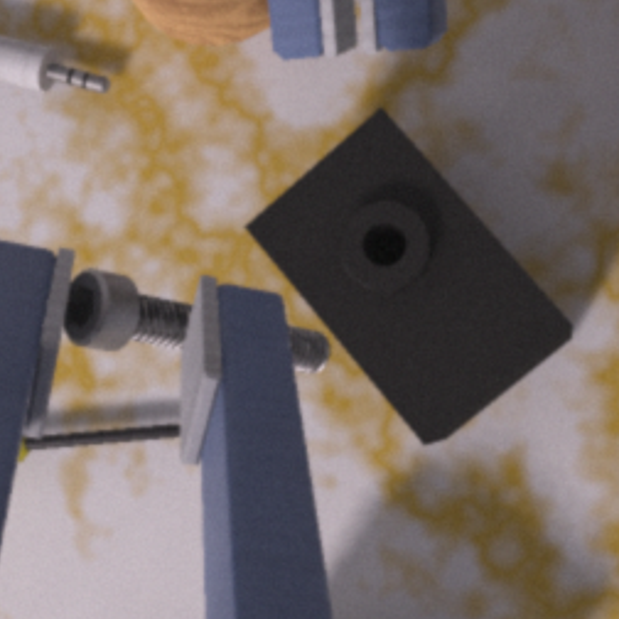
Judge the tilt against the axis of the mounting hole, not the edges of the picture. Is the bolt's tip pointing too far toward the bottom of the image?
Yes

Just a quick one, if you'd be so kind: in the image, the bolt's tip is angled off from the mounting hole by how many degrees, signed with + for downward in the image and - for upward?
+6.4°

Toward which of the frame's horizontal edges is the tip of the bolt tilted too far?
Toward the bottom edge

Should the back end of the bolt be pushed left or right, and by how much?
Right, 33.4°

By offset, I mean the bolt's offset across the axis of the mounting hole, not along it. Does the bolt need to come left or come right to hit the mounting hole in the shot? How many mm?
Right, 4 mm

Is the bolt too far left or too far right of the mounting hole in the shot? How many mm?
Left, 4 mm

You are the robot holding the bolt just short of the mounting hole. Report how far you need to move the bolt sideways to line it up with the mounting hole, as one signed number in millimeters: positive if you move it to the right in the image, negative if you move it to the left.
+4 mm

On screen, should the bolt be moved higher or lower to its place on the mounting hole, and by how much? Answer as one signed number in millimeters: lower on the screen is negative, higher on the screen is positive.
+19 mm

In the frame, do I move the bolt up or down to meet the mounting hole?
up

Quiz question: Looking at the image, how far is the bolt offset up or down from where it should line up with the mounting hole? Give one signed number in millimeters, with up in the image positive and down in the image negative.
-19 mm
